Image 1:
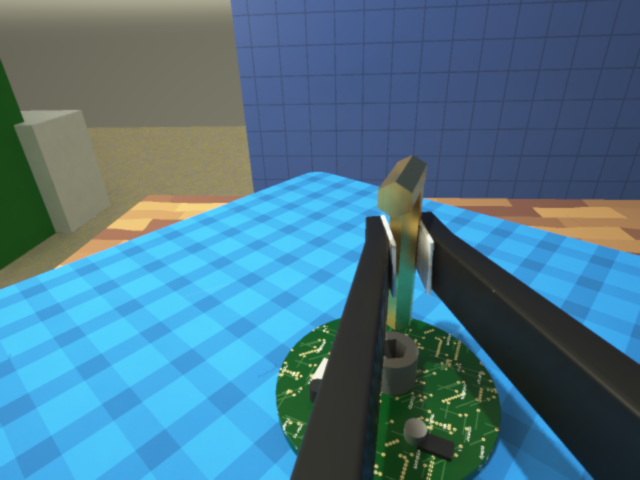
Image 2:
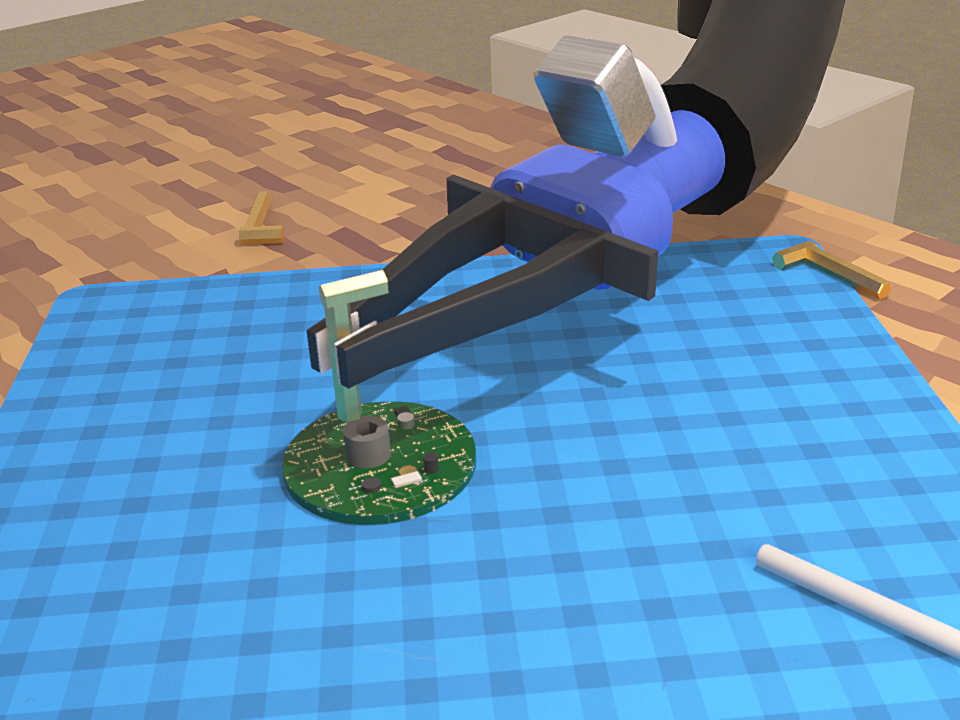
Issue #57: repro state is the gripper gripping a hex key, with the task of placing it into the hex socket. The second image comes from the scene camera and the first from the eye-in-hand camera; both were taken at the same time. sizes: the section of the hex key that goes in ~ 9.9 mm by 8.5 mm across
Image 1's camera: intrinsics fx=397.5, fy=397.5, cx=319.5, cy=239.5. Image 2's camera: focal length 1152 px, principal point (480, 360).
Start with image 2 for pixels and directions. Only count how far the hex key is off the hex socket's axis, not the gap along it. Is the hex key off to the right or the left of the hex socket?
It's off to the left.
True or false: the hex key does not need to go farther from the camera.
False
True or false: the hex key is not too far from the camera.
True
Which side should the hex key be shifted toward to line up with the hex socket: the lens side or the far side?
the far side
